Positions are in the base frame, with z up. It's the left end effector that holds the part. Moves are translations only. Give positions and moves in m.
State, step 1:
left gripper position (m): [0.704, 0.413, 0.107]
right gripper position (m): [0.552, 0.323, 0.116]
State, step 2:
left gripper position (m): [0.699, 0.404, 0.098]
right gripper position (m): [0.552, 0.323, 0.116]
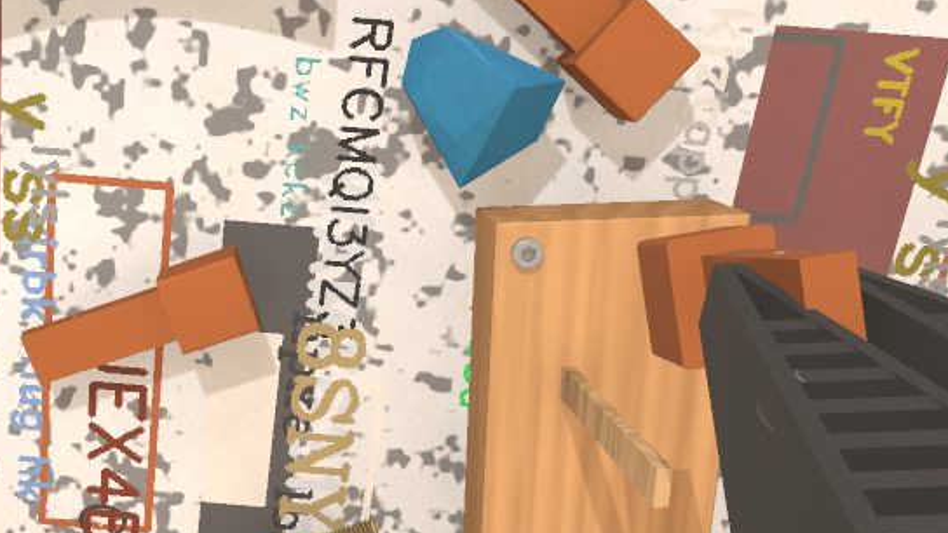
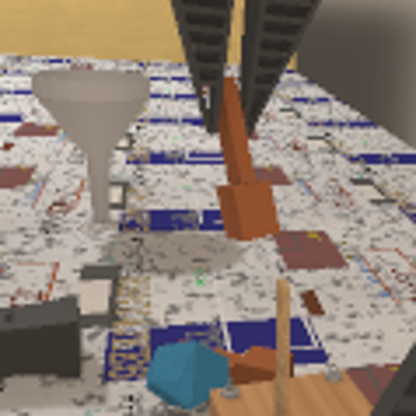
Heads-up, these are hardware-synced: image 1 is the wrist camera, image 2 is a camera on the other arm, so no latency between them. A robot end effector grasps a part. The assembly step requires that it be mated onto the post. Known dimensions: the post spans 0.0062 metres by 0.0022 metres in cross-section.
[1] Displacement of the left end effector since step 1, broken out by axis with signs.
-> [-0.005, -0.009, -0.009]

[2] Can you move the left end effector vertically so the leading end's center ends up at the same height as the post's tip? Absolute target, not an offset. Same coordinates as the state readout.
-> [0.699, 0.404, 0.094]

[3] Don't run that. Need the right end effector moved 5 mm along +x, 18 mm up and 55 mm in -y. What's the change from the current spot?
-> [0.005, -0.055, 0.018]
